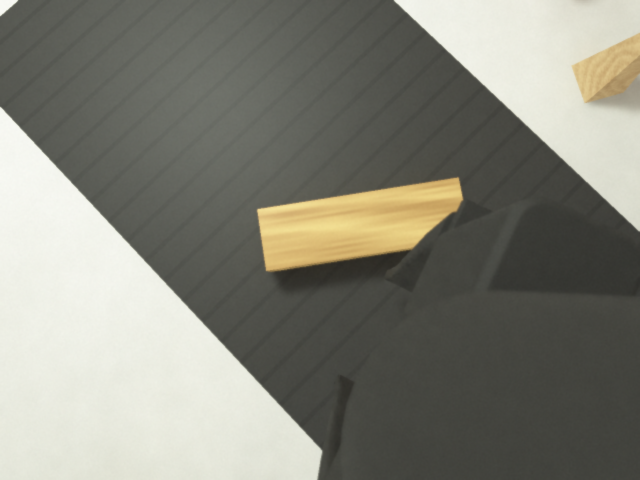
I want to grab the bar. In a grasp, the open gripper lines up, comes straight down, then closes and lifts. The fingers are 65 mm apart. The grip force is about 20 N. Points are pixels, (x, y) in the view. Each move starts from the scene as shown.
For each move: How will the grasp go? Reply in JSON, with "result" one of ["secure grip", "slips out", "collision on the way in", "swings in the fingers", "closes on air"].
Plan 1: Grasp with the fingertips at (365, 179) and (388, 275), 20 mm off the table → {"result": "secure grip"}
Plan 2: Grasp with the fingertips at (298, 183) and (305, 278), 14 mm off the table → {"result": "secure grip"}
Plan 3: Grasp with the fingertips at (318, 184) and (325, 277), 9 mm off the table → {"result": "secure grip"}
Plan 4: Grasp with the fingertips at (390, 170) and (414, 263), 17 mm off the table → {"result": "secure grip"}
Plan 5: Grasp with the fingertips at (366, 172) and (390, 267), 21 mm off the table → {"result": "secure grip"}
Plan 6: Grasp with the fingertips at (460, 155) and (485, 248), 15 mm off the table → {"result": "slips out"}
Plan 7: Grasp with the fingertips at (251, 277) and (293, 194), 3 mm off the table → {"result": "slips out"}
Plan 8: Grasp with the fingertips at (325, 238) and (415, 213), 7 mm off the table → {"result": "collision on the way in"}
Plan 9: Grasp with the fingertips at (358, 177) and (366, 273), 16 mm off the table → {"result": "secure grip"}
